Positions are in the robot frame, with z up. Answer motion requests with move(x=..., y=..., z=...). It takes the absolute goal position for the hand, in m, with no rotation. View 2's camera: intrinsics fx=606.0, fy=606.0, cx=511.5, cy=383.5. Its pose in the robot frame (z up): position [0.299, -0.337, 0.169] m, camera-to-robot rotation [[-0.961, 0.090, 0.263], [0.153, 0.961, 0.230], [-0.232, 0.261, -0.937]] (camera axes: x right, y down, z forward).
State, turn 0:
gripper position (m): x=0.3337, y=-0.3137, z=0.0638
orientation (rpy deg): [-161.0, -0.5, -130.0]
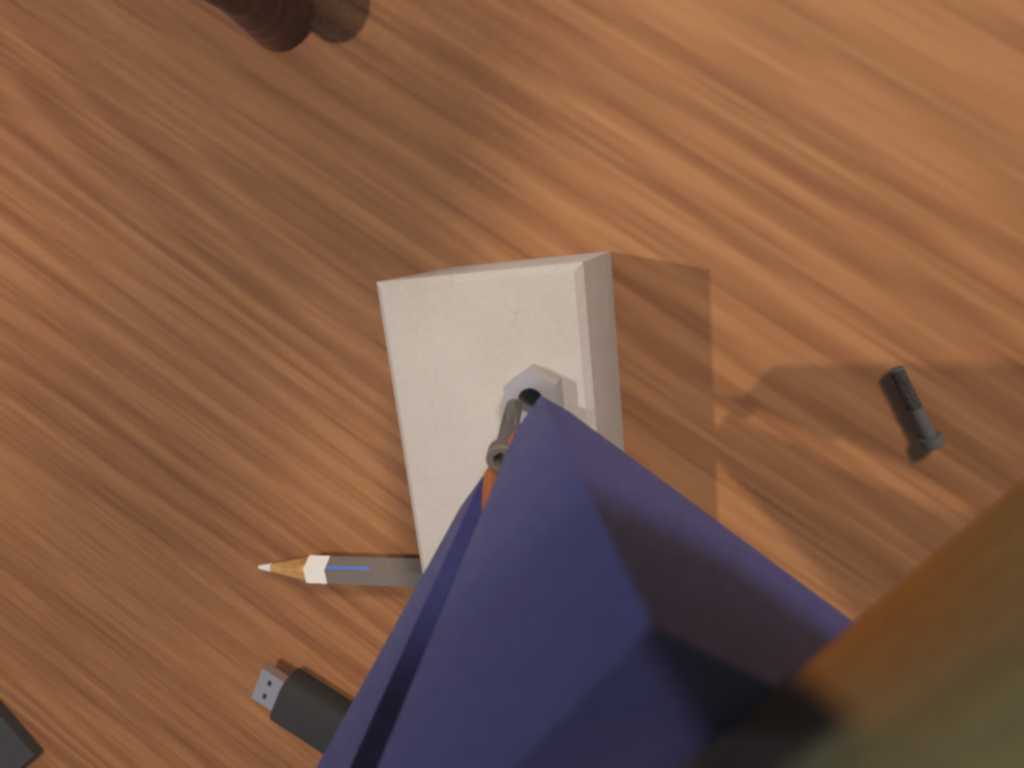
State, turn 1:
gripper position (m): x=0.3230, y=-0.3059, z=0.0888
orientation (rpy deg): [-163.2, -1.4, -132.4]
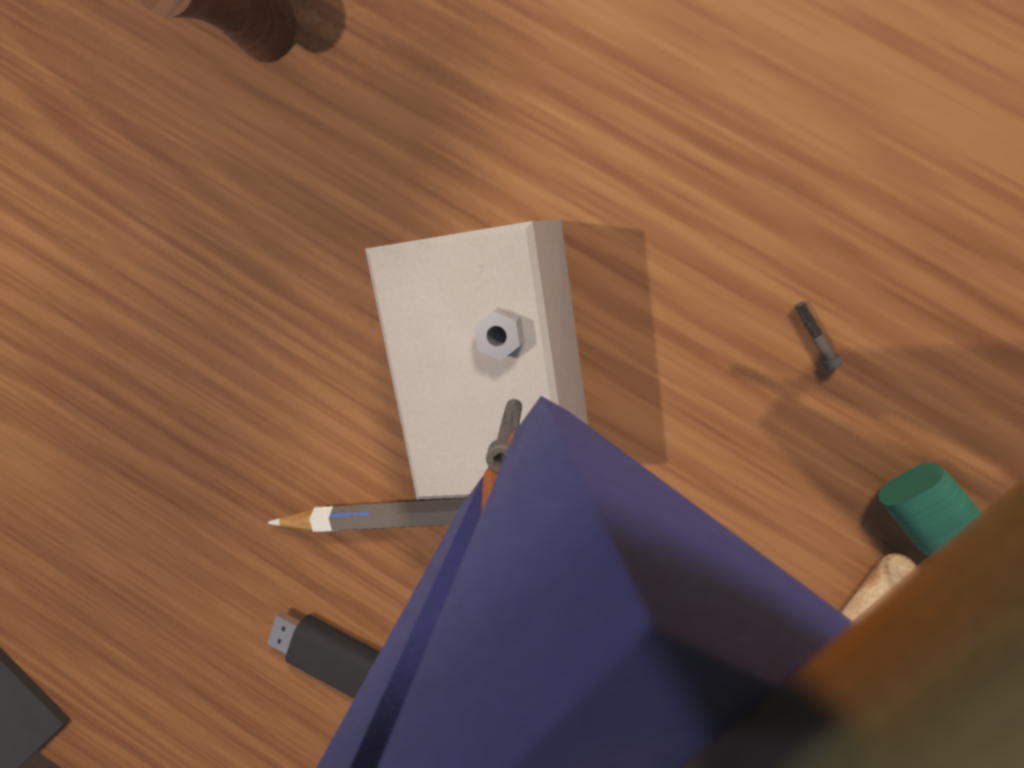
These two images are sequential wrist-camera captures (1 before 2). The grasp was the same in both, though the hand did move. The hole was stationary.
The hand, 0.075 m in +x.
move(x=0.3980, y=-0.3059, z=0.0888)
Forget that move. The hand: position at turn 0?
x=0.3337, y=-0.3137, z=0.0638
